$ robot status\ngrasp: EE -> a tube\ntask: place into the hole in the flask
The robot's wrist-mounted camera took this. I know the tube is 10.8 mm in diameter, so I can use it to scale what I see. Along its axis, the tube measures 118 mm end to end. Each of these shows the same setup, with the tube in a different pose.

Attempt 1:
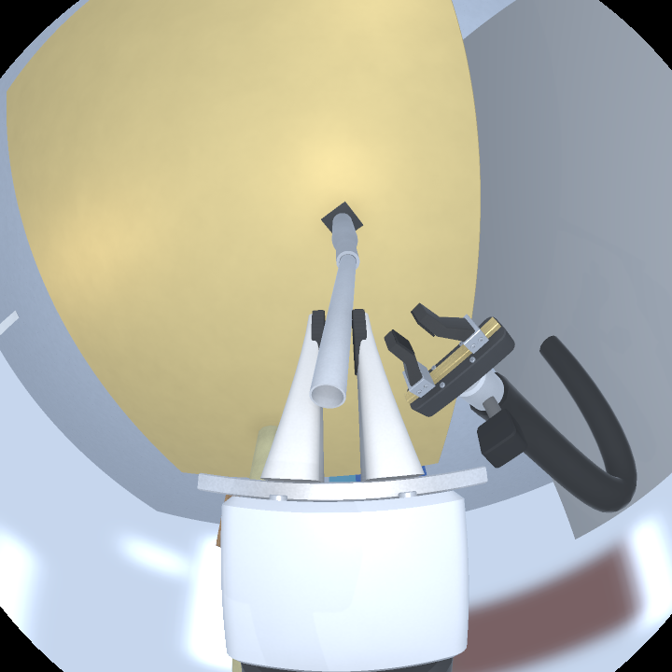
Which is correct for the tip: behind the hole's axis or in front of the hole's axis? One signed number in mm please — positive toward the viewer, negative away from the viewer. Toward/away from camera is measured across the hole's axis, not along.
0.3
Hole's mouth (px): (348, 261)
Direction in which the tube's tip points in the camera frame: [0.08, -0.59, 0.81]

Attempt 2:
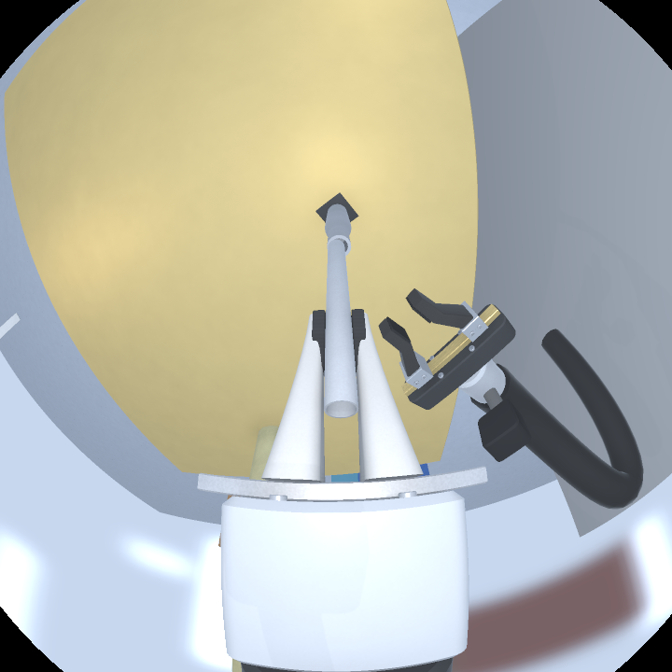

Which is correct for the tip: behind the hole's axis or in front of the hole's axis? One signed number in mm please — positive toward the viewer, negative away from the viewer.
0.0

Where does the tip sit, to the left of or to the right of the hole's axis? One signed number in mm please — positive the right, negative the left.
-1.8
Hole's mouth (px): (339, 246)
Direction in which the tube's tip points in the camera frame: [-0.02, -0.70, 0.71]

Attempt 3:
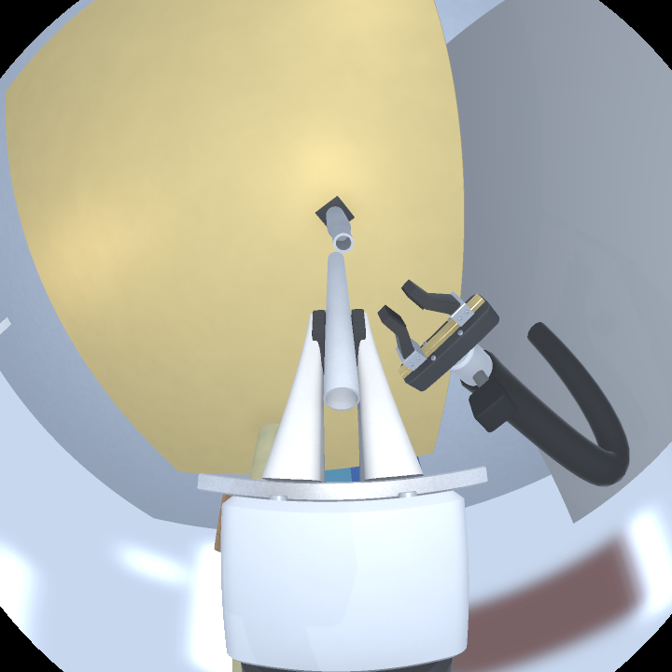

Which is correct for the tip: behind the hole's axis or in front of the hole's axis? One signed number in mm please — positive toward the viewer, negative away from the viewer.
-2.9

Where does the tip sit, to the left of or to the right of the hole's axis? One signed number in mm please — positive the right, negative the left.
-7.7
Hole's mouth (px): (343, 243)
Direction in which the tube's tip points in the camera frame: [-0.02, -0.61, 0.79]

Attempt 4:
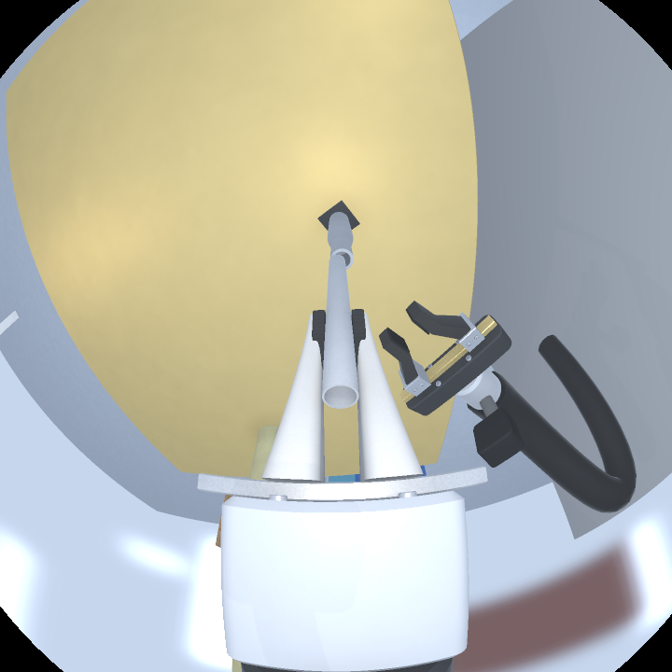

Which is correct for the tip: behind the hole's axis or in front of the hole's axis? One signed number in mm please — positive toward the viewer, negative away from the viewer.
-0.8

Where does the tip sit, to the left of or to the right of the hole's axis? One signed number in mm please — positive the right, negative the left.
-3.3
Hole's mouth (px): (342, 259)
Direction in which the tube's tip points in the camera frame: [-0.01, -0.59, 0.81]
